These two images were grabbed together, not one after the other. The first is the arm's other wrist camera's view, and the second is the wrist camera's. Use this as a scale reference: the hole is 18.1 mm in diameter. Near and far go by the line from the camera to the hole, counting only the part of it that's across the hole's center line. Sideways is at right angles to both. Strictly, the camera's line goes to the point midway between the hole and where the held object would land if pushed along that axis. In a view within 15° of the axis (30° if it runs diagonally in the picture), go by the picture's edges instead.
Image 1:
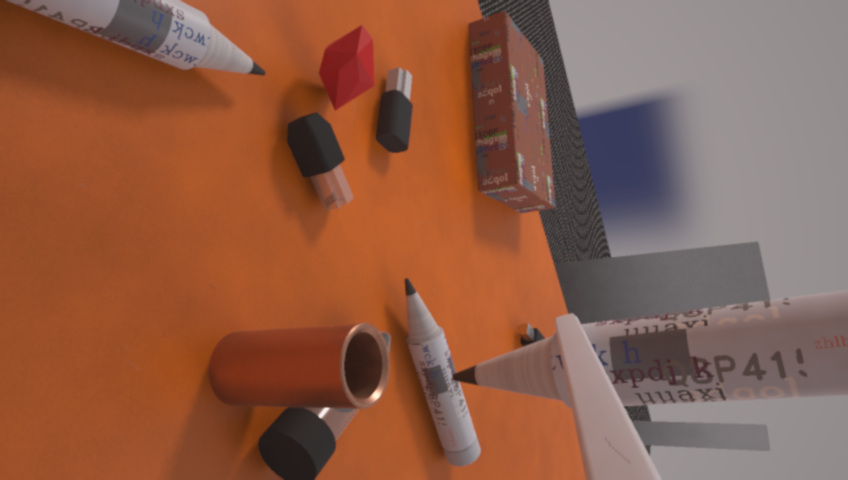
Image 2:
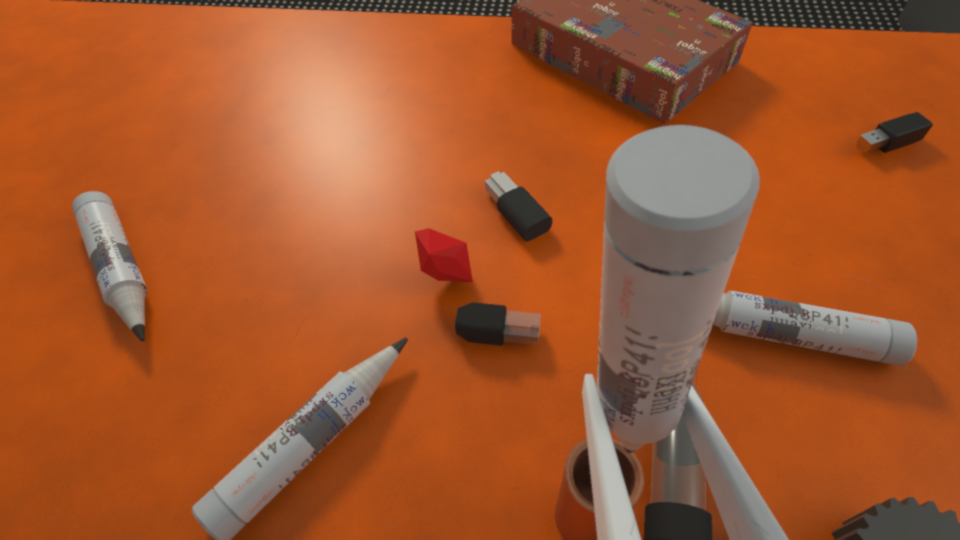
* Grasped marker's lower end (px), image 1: (454, 377)
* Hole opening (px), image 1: (367, 365)
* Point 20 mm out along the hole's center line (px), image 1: (431, 363)
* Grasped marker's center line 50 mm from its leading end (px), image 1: (664, 358)
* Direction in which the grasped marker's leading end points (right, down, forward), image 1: [-0.83, 0.20, 0.53]
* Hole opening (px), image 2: (604, 473)
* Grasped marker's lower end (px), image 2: (629, 449)
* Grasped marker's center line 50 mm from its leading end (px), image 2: (646, 358)
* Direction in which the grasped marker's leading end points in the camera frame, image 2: [0.14, 0.59, 0.79]
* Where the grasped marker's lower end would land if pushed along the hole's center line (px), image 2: (614, 480)
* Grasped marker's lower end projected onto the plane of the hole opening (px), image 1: (368, 377)
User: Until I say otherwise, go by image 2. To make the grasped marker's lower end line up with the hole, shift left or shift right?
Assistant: Left
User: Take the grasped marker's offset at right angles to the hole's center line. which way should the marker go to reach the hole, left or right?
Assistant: left
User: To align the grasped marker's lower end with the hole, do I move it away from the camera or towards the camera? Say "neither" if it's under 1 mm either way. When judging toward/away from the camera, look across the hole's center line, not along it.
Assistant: neither
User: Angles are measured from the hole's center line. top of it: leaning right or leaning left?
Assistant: left
